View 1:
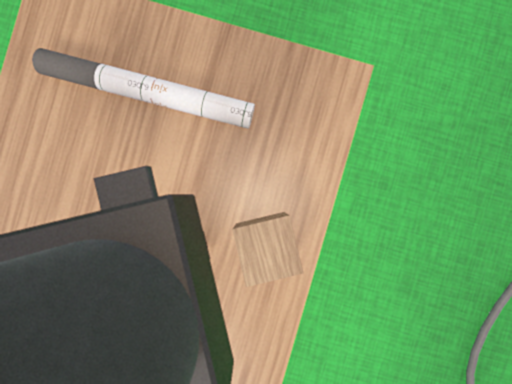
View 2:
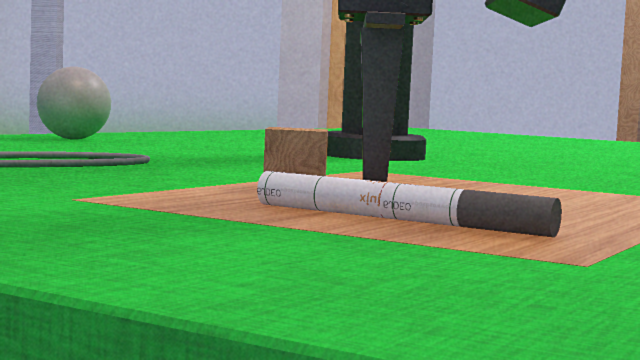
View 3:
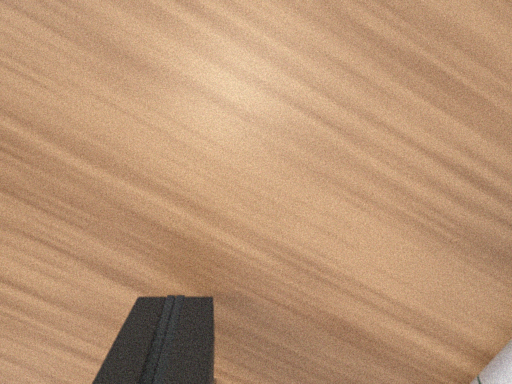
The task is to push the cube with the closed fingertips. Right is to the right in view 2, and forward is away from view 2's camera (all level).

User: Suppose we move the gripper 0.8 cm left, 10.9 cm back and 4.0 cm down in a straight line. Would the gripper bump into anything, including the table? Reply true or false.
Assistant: true
